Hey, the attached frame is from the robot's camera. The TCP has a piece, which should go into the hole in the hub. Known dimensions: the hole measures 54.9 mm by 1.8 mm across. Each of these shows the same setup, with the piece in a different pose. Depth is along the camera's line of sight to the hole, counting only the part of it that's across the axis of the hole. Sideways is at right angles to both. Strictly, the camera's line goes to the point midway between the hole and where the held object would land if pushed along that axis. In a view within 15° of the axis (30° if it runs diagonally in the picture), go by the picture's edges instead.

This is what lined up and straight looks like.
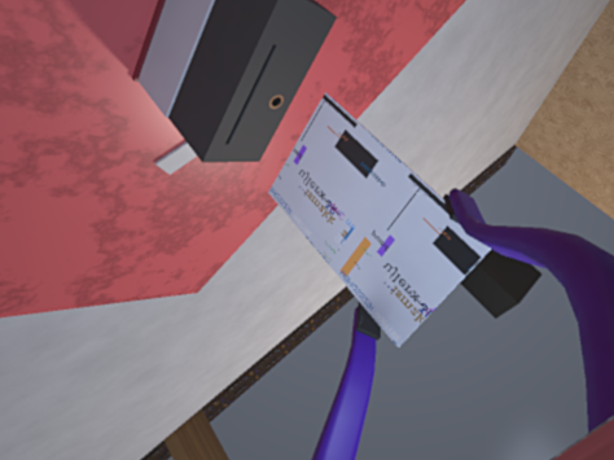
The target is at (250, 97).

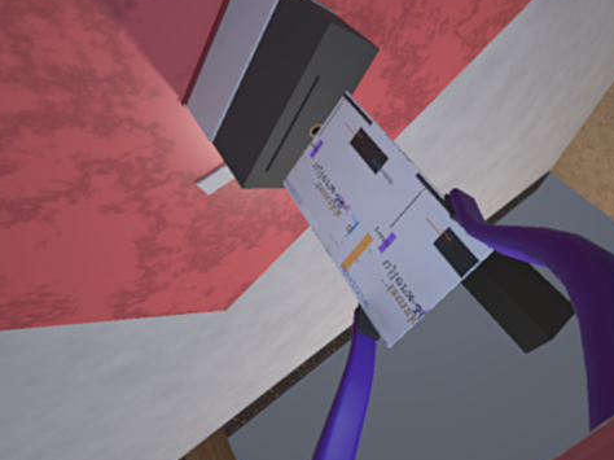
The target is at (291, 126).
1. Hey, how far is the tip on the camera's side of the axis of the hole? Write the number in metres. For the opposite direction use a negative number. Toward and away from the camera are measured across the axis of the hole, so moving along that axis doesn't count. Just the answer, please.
0.0022

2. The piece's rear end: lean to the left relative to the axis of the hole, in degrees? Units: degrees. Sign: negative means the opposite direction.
3

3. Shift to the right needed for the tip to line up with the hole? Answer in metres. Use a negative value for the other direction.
-0.0036

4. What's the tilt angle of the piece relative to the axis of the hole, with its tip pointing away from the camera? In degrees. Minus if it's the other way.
0

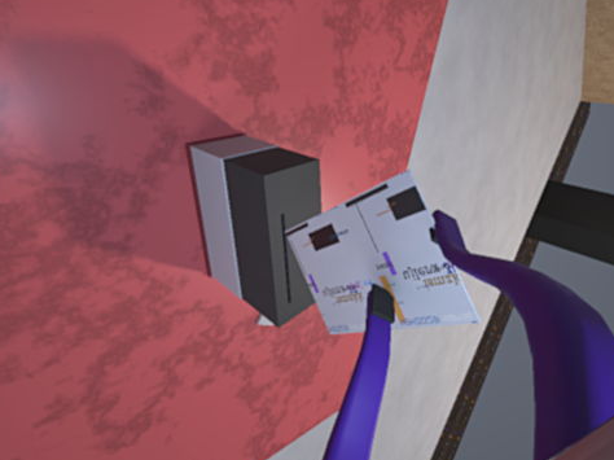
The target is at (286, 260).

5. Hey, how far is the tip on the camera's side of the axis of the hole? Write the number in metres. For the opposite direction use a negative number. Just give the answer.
0.0030

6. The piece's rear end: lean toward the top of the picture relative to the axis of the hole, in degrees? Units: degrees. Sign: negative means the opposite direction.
22

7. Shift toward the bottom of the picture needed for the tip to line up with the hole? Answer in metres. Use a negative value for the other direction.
-0.0034

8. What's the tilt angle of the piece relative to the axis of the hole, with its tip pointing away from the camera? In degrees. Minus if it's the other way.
28

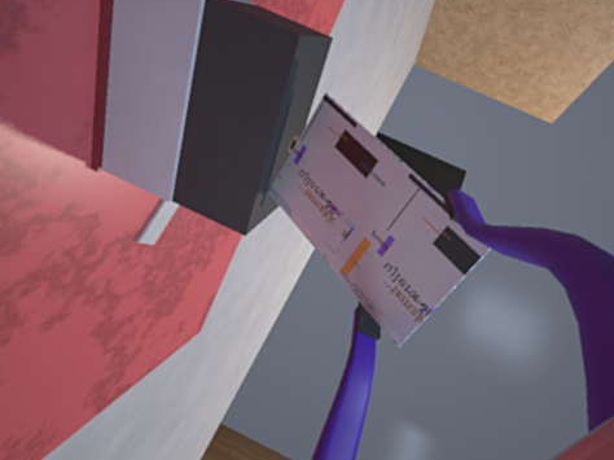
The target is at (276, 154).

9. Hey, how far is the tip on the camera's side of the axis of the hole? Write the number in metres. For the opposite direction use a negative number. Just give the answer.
-0.0012

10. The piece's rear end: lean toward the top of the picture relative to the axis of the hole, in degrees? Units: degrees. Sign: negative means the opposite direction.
-19

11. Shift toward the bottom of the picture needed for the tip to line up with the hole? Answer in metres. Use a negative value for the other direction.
0.0068

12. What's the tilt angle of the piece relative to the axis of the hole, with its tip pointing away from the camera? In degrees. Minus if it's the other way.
18
